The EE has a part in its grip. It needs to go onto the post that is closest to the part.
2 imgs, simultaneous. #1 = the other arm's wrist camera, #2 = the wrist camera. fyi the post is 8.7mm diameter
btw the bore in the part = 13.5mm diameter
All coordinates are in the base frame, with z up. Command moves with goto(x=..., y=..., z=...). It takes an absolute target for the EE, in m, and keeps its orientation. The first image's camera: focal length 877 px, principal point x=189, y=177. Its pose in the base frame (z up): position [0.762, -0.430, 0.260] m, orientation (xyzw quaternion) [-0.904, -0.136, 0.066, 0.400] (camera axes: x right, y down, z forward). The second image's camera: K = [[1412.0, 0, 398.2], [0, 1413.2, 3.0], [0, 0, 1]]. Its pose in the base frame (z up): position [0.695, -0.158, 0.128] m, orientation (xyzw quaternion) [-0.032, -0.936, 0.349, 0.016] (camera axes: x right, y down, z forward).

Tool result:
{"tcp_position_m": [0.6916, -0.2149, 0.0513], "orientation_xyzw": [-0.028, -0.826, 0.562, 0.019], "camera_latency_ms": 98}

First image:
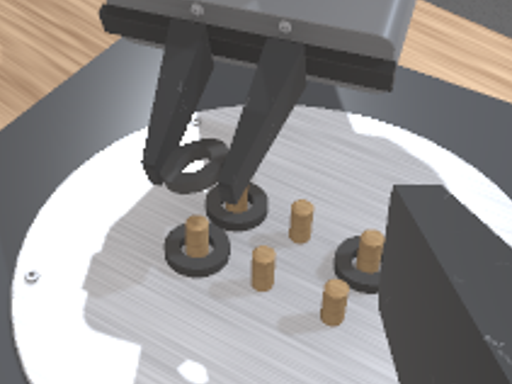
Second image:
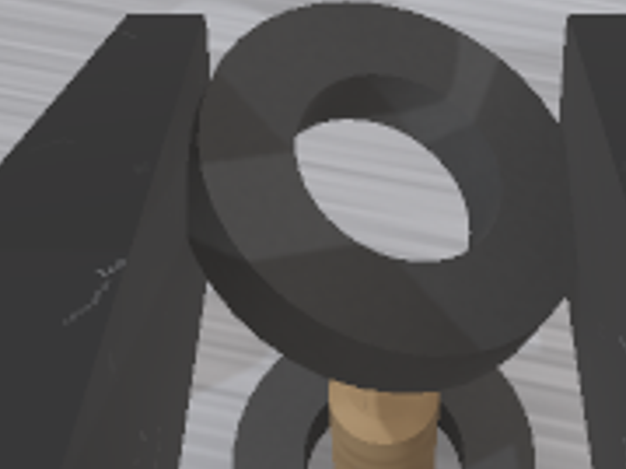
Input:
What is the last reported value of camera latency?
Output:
98 ms
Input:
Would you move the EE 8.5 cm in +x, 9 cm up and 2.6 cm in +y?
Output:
goto(x=0.7766, y=-0.1889, z=0.1413)
